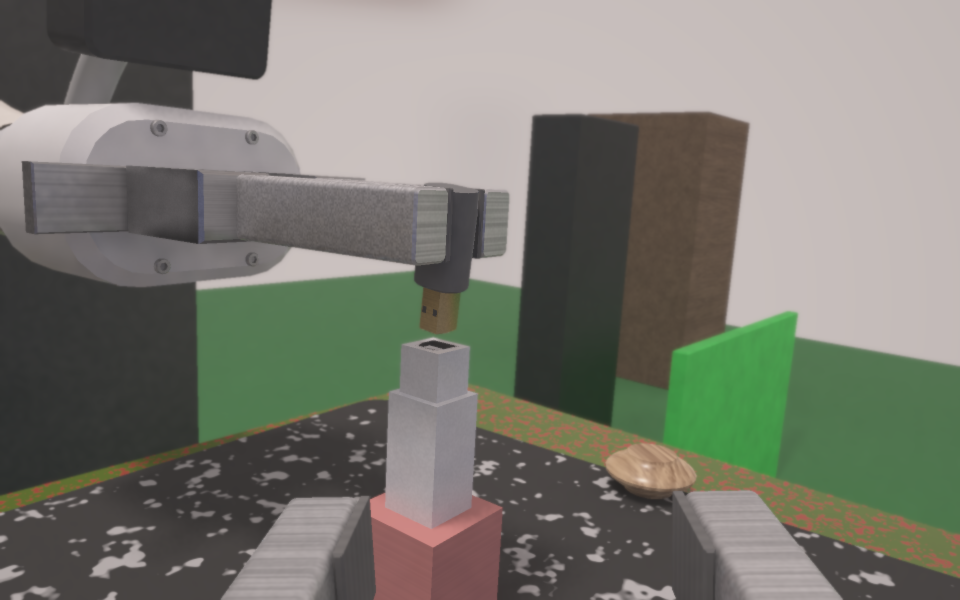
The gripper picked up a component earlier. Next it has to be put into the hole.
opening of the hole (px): (435, 345)
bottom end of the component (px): (436, 328)
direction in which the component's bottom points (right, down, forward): [-0.12, 0.94, 0.31]
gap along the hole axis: 5 mm
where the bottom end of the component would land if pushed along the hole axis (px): (435, 345)

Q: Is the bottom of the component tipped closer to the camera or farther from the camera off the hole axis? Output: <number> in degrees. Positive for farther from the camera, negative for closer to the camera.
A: 8.2

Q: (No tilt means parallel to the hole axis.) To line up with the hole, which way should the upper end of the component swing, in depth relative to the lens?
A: Away from the lens

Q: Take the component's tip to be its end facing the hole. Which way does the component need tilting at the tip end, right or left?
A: Right

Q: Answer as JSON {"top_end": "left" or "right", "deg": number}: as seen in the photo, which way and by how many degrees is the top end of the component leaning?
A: {"top_end": "right", "deg": 3.4}

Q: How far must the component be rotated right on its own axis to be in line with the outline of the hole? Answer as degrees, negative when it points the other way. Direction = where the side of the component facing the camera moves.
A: -4.1
